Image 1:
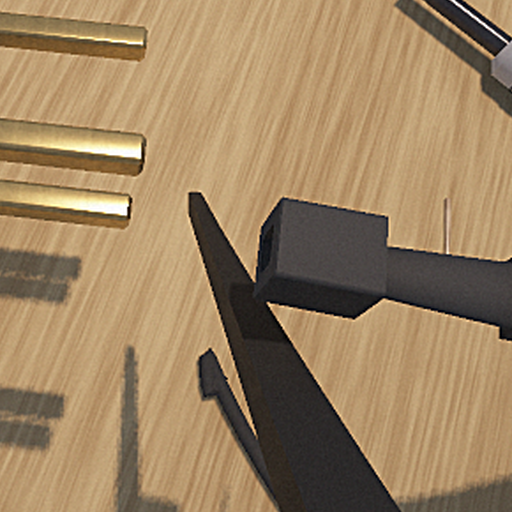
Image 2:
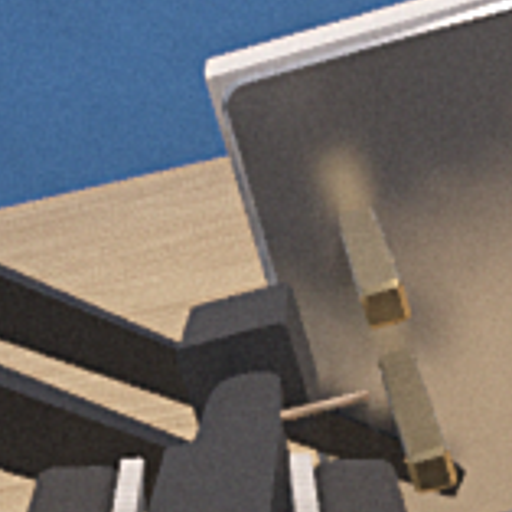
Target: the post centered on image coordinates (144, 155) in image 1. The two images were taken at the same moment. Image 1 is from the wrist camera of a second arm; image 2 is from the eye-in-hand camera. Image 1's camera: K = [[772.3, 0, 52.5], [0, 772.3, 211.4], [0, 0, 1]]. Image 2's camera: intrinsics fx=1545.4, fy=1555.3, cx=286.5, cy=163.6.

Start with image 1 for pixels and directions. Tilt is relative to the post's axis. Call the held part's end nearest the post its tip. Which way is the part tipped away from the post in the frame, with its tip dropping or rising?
rising

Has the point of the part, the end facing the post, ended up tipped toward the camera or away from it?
Away from it

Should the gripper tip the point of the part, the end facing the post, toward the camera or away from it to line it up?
Toward the camera

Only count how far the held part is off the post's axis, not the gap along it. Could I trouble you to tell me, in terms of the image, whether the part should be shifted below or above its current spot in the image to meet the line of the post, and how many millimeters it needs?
Above, 12.2 mm

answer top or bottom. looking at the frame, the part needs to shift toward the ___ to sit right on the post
top

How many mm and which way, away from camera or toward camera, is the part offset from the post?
12.4 mm toward the camera.
